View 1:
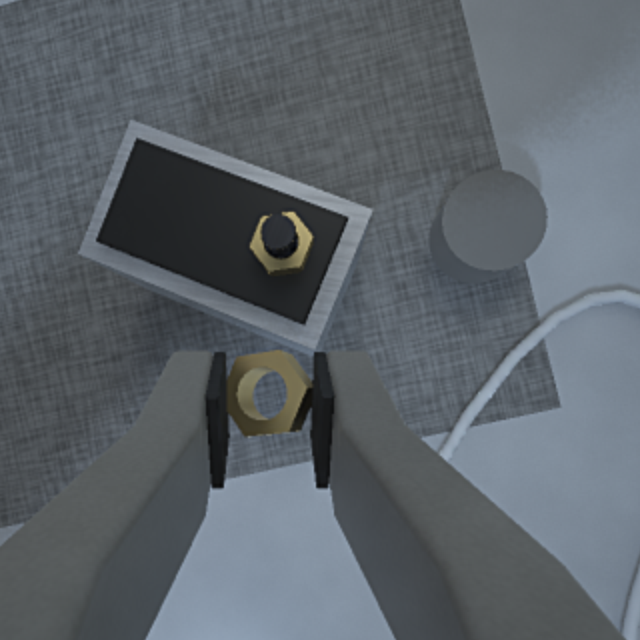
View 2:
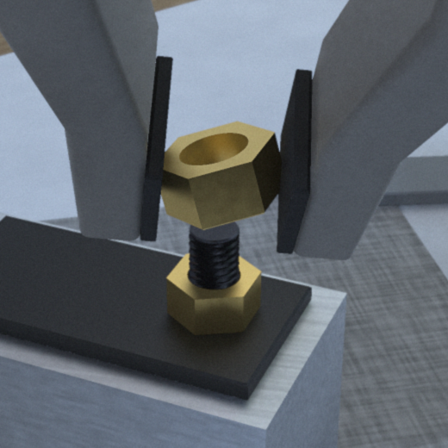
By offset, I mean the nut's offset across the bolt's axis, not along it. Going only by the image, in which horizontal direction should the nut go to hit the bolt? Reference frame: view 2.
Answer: Leftward

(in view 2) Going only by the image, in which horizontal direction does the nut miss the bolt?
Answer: Rightward

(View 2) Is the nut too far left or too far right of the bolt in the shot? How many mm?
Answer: Right, 2.2 mm

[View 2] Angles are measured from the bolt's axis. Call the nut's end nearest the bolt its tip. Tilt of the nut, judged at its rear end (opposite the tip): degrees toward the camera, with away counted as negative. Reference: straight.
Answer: -4.5°

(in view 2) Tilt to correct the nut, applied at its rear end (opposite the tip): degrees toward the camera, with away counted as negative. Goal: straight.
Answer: 4.5°

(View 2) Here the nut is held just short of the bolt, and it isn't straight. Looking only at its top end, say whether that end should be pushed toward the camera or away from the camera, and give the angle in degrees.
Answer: Toward the camera, 4.5°

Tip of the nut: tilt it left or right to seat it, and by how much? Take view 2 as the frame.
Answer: Left by 13.9°

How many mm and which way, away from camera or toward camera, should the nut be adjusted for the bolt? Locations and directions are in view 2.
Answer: 43.4 mm away from the camera.
